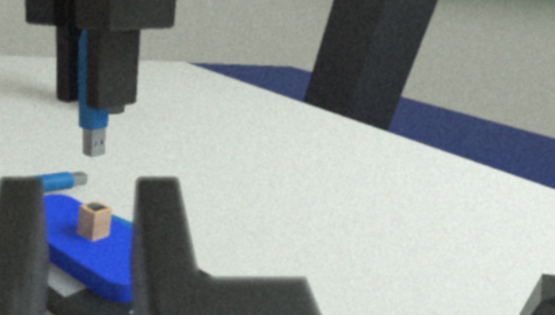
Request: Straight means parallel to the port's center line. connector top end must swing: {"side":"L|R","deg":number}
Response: {"side":"R","deg":4}
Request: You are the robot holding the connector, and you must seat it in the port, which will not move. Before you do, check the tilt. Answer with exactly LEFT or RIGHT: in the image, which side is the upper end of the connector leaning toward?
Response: LEFT
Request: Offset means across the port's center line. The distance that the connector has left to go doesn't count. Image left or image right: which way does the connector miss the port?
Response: Image left
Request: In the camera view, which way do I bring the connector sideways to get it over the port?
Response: To the right
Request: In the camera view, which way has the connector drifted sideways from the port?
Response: To the left
